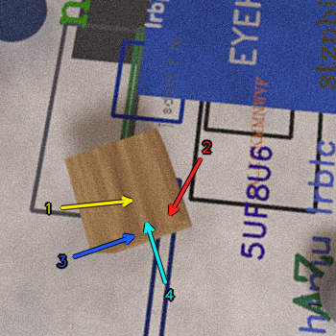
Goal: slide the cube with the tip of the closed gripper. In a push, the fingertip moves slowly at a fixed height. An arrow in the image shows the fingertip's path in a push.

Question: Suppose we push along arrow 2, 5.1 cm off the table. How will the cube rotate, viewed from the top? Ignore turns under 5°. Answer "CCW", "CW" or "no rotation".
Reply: CW
